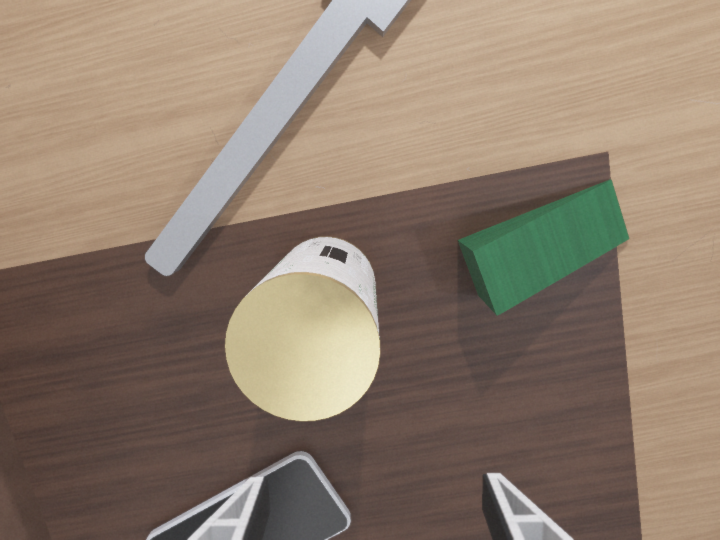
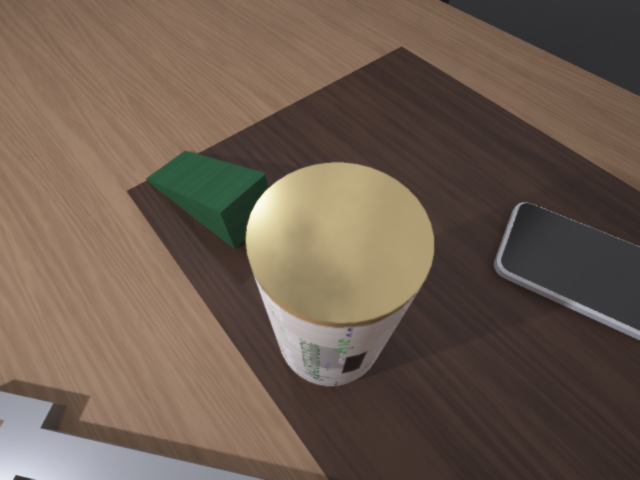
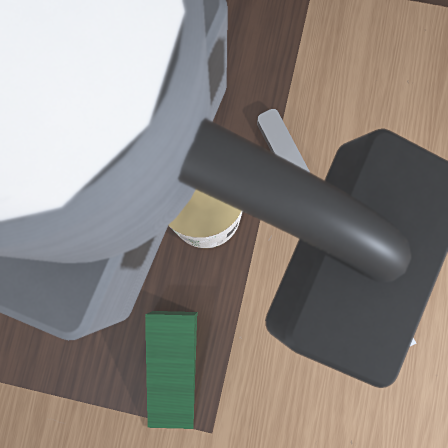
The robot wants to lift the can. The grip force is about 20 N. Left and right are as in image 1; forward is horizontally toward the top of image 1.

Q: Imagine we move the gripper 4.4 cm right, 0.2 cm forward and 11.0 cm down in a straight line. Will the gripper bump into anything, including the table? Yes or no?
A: Yes
